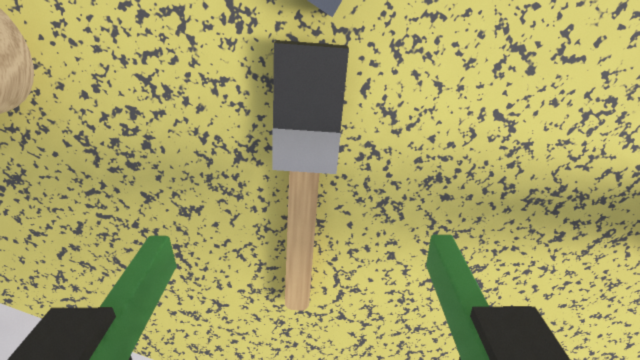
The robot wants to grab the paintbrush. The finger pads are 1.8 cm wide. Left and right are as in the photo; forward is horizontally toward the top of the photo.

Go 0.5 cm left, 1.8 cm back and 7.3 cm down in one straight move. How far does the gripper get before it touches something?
All the way
